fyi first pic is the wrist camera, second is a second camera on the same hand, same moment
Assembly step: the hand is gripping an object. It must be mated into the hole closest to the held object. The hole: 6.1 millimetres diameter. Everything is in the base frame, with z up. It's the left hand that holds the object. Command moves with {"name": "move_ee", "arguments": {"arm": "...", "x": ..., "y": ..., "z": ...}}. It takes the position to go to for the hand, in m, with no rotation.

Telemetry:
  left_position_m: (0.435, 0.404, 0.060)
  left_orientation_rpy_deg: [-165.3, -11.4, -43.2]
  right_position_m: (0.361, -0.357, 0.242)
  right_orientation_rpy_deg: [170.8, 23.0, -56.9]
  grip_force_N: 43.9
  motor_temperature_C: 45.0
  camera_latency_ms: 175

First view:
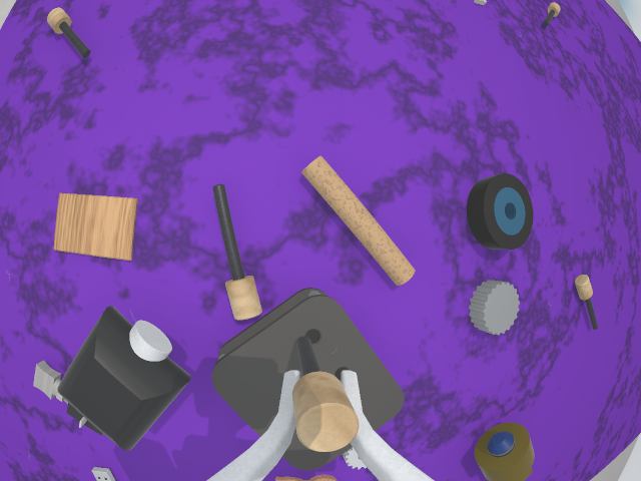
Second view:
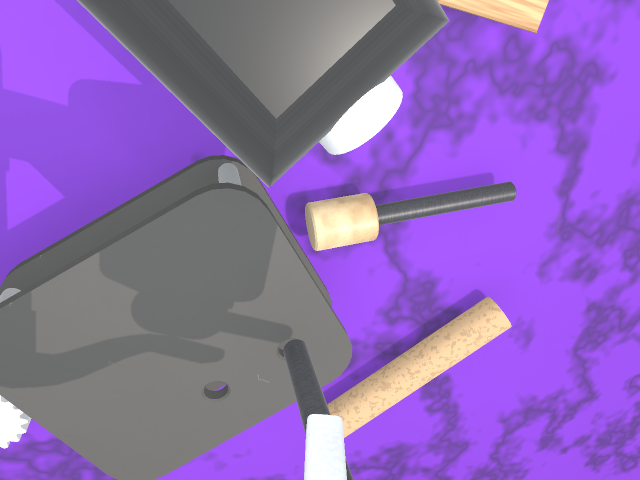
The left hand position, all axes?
(0.435, 0.404, 0.060)
